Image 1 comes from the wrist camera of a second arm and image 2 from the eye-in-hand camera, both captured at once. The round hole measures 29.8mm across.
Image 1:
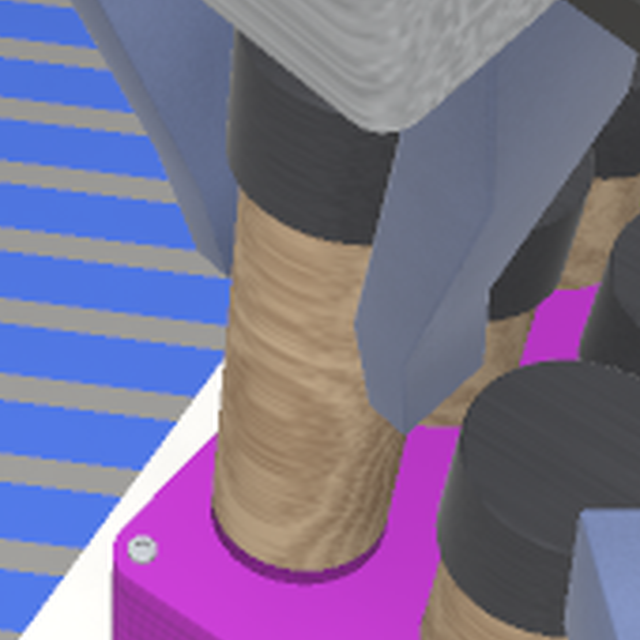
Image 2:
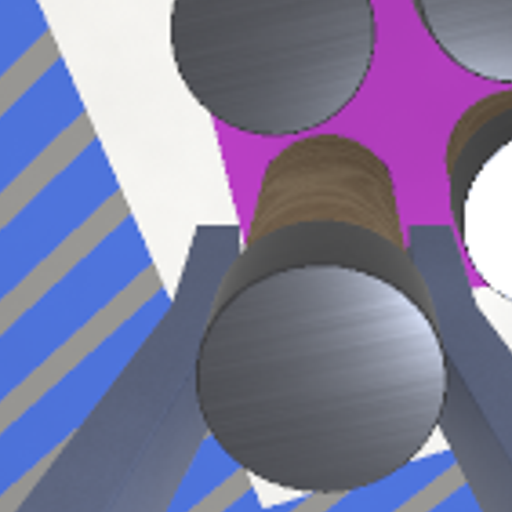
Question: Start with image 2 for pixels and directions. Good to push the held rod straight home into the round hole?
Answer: Yes. It's lined up and straight, so slide it straight in.
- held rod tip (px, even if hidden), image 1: (299, 504)
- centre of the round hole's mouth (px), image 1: (299, 510)
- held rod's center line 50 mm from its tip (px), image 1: (333, 296)
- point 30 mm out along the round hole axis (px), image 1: (318, 395)
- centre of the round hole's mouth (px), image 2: (327, 196)
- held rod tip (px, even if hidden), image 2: (326, 198)
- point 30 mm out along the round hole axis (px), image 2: (326, 235)
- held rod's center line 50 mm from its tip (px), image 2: (324, 270)
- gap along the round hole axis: 1.8 mm
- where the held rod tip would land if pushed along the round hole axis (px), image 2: (326, 196)
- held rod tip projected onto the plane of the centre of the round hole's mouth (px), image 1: (298, 510)
